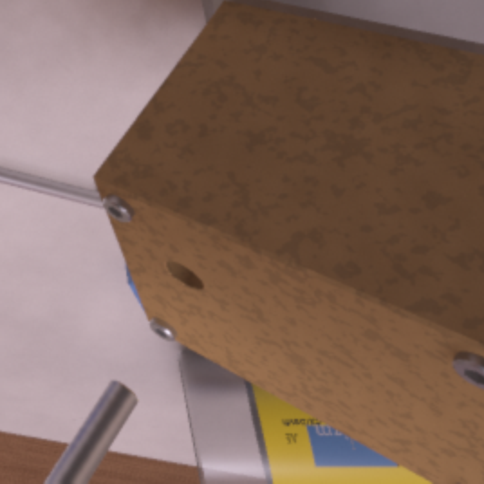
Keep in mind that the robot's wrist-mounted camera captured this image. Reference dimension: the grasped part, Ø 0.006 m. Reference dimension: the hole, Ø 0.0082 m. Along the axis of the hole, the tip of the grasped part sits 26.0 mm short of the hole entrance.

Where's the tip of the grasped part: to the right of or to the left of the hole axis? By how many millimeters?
right, 2.1 mm
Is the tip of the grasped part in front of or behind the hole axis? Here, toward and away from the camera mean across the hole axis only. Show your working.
Tip at (125,389), hole at (183,275)
Gap along the axis ≈ 26.0 mm
Pushed straight in, it lands at (191,285)
Its miss has a component of 3.6 px away from the viewer
Scale that way ≈ 1.86 px/mm
Offset = 3.6 / 1.86 = 1.9 mm
Final answer: behind
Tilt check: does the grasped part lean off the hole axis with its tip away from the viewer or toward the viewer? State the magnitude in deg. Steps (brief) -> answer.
If it were straight, the grasped part would be seen about 75° from end-on
It's seen about 75° from end-on
Its rear end leans 75 - 75 = 0°
Final answer: 0°
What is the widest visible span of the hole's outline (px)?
45 px
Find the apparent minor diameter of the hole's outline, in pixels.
15 px
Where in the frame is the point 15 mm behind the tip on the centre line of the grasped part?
(82,456)
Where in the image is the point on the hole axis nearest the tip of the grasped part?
(116,379)
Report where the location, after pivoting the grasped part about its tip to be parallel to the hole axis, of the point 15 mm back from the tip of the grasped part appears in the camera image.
(82,456)
